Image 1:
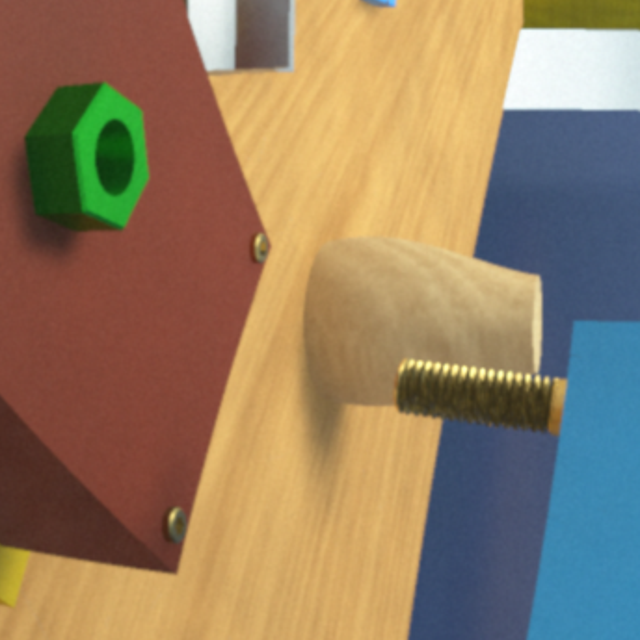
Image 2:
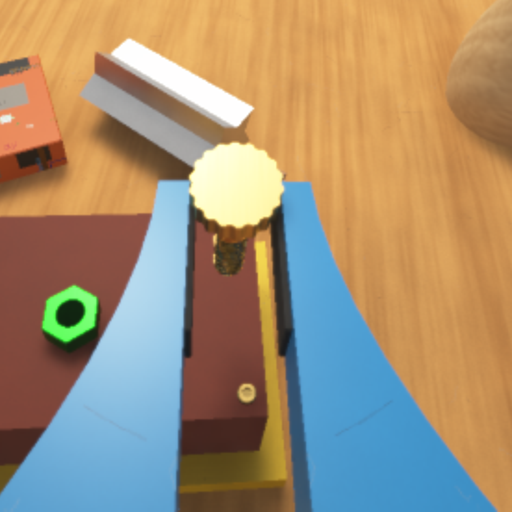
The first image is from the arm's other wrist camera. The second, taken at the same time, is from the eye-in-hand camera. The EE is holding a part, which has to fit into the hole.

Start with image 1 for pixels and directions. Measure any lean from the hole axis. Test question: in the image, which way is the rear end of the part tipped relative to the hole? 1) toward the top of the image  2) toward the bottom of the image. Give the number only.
2

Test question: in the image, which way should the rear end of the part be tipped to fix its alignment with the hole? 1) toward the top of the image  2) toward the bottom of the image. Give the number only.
1

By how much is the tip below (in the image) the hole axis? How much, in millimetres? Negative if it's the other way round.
27.3

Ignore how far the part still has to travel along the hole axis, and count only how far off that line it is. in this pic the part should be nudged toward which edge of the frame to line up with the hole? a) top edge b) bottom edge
a

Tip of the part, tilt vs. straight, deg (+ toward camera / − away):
-5°

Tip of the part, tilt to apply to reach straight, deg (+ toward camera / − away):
5°

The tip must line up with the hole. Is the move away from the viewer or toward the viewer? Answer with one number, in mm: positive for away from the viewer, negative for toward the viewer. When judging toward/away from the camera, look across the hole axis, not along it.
-34.2

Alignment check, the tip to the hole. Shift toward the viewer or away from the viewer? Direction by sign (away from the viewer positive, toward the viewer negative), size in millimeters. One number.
-34.2
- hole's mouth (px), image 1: (115, 157)
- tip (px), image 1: (402, 385)
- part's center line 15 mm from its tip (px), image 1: (506, 400)
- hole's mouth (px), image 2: (70, 312)
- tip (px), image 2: (228, 262)
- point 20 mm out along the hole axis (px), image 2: (59, 279)
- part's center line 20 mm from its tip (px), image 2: (231, 230)
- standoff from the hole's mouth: 25.7 mm
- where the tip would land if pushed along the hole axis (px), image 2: (225, 305)
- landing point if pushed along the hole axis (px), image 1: (235, 378)
